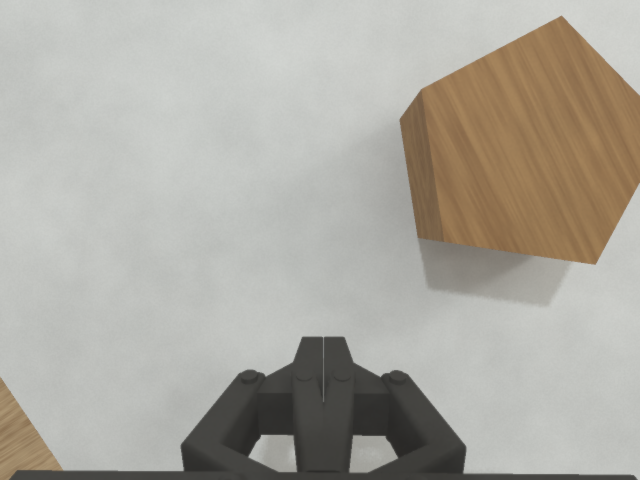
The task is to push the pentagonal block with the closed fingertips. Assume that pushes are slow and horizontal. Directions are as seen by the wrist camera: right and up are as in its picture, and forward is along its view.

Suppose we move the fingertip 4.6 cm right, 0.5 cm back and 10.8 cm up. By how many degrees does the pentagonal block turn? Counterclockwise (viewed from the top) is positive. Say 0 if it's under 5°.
-26

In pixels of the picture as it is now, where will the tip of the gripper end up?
(463, 30)

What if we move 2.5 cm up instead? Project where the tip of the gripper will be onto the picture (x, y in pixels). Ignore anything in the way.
(323, 282)

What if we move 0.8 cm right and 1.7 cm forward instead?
(343, 340)
